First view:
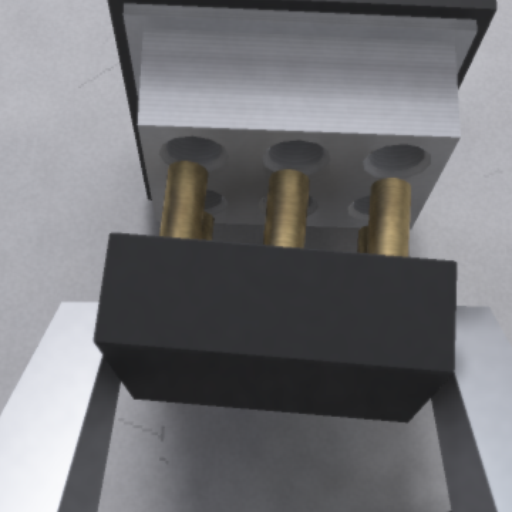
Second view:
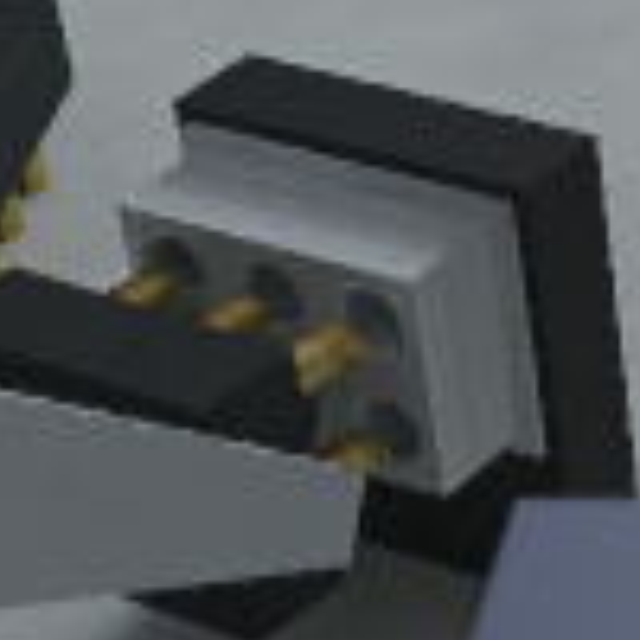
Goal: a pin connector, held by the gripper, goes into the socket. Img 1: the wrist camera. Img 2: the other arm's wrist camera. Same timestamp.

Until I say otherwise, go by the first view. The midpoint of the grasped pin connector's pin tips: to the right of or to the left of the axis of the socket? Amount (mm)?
Left, 1 mm

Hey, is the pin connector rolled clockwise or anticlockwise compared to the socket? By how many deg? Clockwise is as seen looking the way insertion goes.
Anticlockwise, 3°

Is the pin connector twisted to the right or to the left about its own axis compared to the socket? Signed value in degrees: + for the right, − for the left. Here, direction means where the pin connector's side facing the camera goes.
-3

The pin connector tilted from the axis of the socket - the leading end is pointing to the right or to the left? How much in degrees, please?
Right, 4°

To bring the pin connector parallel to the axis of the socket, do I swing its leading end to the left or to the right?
Left

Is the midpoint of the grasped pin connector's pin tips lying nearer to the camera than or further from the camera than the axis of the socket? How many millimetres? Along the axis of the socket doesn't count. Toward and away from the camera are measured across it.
Further, 1 mm
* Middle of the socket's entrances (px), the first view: (291, 183)
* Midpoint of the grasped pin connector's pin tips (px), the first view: (287, 203)
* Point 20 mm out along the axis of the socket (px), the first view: (291, 336)
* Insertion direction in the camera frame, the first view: [0.01, -0.97, 0.26]
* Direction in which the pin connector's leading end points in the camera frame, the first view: [0.09, -0.96, 0.26]
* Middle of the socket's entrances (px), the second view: (280, 350)
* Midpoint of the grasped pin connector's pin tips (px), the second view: (263, 368)
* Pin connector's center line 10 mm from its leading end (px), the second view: (190, 415)
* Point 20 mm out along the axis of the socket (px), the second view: (144, 450)
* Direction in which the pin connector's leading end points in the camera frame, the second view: [0.56, -0.53, 0.64]
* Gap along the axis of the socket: 2 mm
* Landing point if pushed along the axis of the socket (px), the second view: (278, 357)
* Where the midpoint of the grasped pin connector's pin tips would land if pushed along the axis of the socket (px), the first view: (287, 187)
